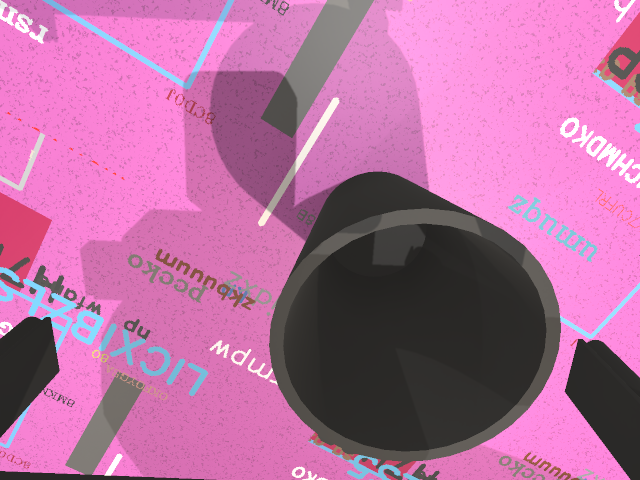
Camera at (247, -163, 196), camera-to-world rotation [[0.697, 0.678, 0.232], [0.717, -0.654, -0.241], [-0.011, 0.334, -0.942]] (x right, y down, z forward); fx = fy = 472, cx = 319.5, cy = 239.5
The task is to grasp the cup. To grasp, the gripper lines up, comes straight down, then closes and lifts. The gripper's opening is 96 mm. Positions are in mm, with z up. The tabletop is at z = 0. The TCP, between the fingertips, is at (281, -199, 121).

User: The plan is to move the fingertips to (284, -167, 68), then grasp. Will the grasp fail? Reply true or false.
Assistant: true

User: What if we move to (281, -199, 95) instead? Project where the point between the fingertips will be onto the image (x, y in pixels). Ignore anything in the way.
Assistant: (316, 294)

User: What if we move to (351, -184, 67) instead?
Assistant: (503, 368)

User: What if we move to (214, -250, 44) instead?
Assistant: (70, 192)
